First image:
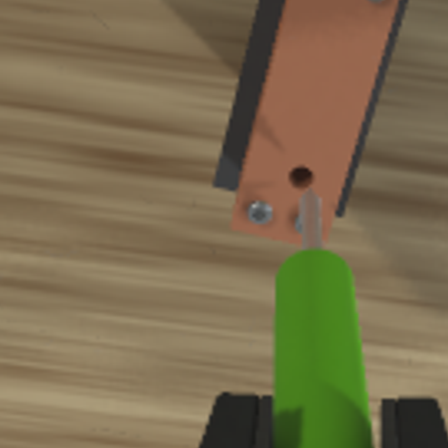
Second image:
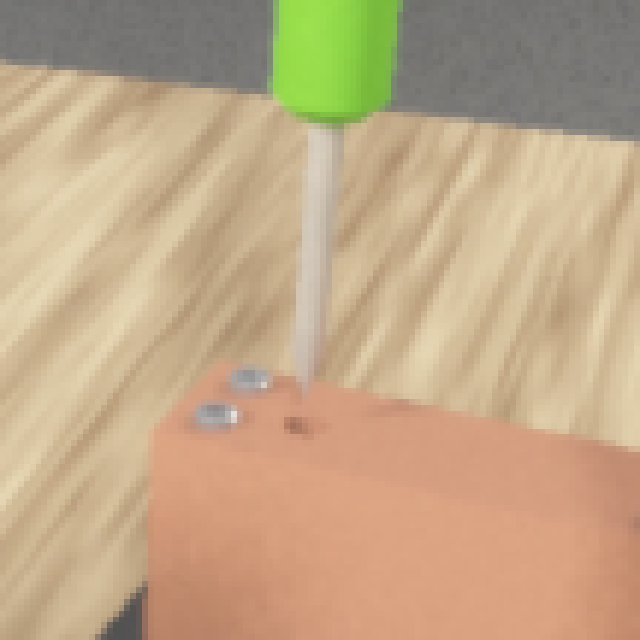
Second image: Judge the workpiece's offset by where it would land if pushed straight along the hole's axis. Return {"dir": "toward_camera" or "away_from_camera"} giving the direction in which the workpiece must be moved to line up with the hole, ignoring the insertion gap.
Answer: {"dir": "away_from_camera"}
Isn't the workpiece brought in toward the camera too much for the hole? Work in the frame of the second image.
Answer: Yes
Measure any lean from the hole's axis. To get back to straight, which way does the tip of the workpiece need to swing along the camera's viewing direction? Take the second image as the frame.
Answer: Toward the camera
